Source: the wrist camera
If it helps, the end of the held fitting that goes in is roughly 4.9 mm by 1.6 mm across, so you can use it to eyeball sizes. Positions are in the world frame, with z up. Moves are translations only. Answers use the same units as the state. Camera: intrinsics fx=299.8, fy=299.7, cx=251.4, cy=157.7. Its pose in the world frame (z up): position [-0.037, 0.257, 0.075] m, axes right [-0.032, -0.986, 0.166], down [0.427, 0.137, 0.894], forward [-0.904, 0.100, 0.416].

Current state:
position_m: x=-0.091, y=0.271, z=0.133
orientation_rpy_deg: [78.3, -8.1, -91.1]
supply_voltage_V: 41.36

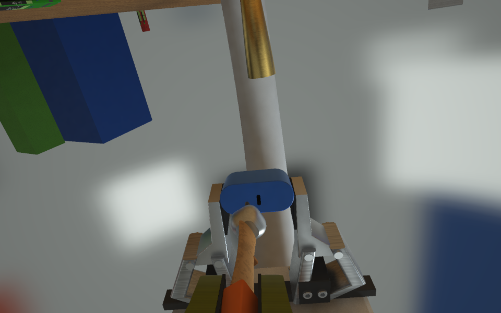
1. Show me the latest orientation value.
[78.3, -8.1, -91.1]
